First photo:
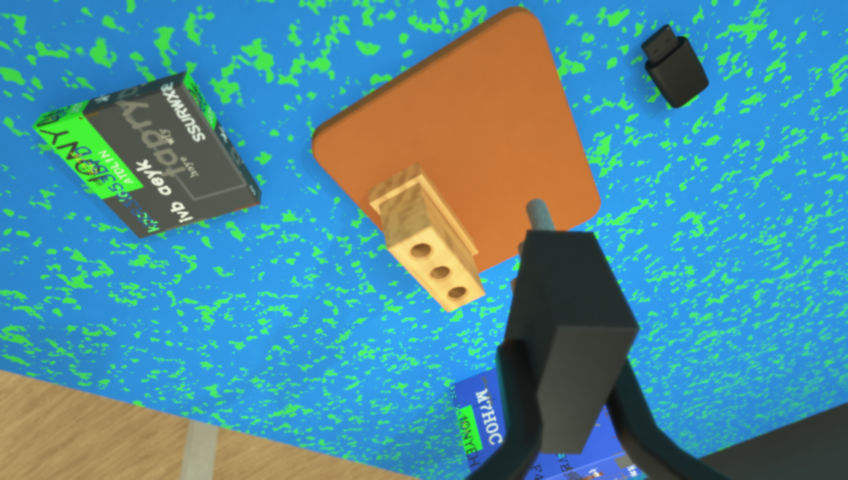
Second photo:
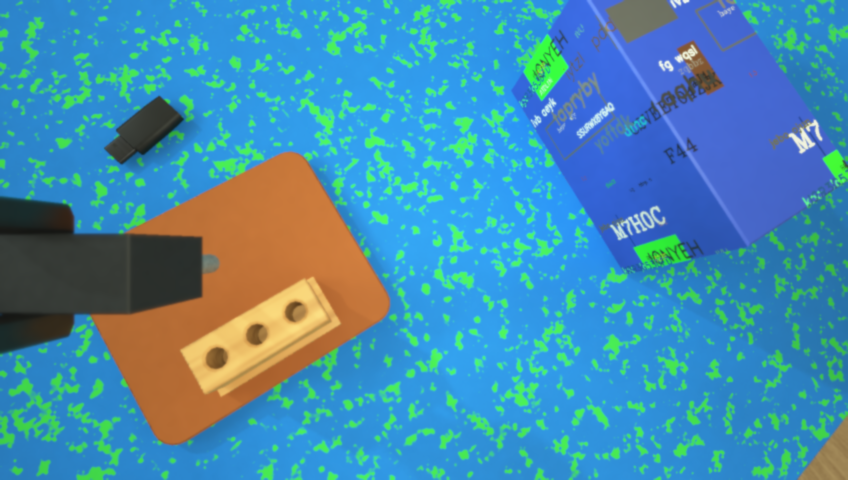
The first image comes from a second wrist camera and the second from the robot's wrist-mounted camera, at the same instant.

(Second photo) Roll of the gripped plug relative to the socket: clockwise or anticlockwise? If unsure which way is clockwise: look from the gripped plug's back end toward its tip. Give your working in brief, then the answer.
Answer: Across its tip, its midline runs from (163, 272) to (163, 254)
Matched to the socket, that would run from (167, 270) to (158, 256)
So it's rolled about 31° clockwise
Answer: Clockwise
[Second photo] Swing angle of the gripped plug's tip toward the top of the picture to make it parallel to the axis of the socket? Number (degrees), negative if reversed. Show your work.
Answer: Tip at (163, 263)
30 mm back along its center line: (76, 269)
If it were straight, that would be at (100, 239)
The difference has a component of 34.6 px toward the bottom of the picture
At about 5.4 px/mm, that's 34.6 / 5.4 = 6.4 mm
Its back end leans asin(6.4 / 30) = 12° that way, so its tip points toward the top of the picture
Answer: -12
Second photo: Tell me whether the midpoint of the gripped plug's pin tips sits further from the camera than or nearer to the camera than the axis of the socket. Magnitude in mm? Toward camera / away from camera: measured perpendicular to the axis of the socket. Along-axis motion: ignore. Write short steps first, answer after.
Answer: The second photo: tip at (163, 263), socket at (256, 334)
The first photo: tip at (526, 247), socket at (440, 274)
Let g be the gap along the axis, d the offset away from the second photo's camera, and s the offset downward in the second photo
s ≈ -12.2 mm
In the second photo it looks 23.6 mm out along the axis: 0.19 g + 0.96 d + 0.22 s = 23.6
In the first photo it looks -0.8 mm out along the axis: 0.77 g - 0.56 d - 0.3 s = -0.8
Solving: g = 12.3 mm, d = 24.9 mm
Answer: 24.9 mm further
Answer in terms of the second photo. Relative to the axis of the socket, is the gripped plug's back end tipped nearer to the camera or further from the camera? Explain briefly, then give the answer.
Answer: If it were straight, the gripped plug would be seen about 23° from end-on
It's seen about 29° from end-on
Its back end leans 29 - 23 = 6° further from the camera, so its tip points nearer to the camera
Answer: Further
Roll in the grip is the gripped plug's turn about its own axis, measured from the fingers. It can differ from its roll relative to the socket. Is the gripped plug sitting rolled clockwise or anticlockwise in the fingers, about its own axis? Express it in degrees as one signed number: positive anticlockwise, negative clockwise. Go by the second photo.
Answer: 0
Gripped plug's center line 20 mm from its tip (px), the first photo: (543, 304)
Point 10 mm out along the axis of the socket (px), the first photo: (448, 301)
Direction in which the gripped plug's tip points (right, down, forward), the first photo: [0.01, -0.61, 0.79]
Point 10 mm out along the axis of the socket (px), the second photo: (248, 334)
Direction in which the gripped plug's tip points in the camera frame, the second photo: [0.00, 0.00, 1.00]
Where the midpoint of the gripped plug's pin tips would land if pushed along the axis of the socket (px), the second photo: (180, 270)
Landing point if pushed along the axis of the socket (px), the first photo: (511, 215)
